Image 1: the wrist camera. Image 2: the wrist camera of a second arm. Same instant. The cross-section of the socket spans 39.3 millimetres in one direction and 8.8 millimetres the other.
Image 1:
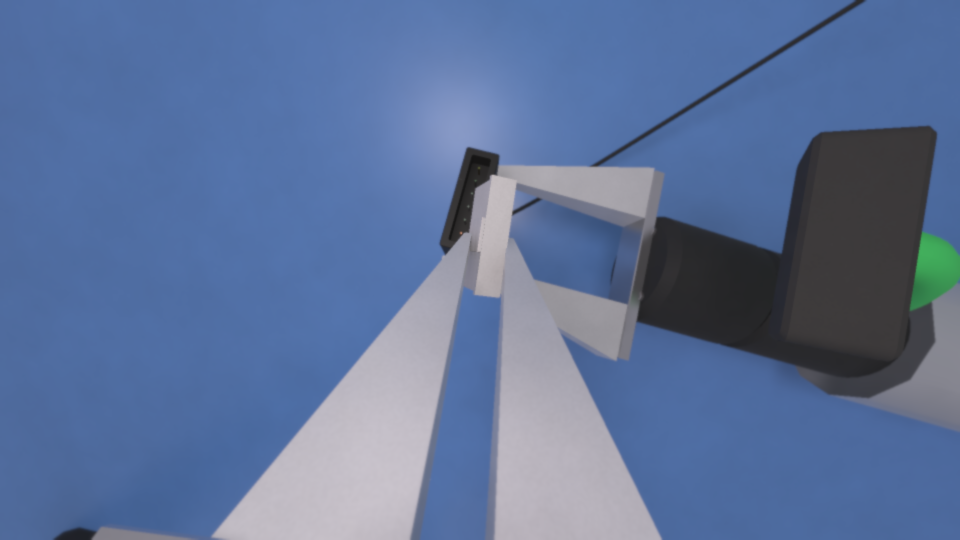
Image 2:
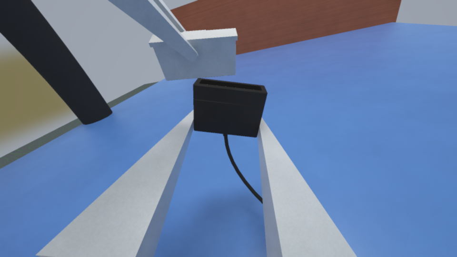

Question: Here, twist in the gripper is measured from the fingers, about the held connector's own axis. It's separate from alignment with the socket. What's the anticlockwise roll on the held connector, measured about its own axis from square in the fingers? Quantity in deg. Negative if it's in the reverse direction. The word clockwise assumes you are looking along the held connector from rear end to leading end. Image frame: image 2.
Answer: -2
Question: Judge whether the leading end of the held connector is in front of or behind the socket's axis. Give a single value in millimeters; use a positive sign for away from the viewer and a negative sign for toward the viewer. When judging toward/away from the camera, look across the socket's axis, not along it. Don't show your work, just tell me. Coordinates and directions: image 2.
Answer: -6.7
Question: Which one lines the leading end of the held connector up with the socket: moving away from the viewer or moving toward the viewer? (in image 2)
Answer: Away
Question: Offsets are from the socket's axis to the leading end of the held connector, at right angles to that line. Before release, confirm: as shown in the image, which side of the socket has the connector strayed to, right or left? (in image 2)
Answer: Left
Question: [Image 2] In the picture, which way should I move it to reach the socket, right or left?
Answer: right
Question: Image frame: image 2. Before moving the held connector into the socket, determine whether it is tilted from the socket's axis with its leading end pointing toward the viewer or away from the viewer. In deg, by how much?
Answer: 18 degrees away
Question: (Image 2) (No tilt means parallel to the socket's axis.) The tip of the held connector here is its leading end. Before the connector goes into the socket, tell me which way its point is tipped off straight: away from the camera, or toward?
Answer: Away
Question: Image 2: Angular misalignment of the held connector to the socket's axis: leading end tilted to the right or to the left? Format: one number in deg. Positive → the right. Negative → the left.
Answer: +9
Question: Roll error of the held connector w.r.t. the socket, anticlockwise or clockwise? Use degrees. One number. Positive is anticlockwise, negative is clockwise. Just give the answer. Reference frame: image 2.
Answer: +8
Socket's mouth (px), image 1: [470, 198]
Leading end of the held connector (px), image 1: [478, 238]
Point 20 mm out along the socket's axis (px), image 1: [468, 179]
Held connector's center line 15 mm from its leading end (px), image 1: [490, 237]
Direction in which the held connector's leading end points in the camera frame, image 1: [-0.29, -0.07, 0.96]
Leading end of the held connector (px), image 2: [201, 73]
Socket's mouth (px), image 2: [230, 84]
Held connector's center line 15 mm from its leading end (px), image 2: [196, 47]
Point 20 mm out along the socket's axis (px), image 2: [234, 50]
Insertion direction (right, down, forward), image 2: [-0.10, 0.84, 0.54]
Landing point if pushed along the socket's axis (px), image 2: [201, 85]
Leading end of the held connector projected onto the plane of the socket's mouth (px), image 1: [478, 242]
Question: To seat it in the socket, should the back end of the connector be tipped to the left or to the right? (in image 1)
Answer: left
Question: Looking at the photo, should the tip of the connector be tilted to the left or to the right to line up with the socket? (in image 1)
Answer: To the right.
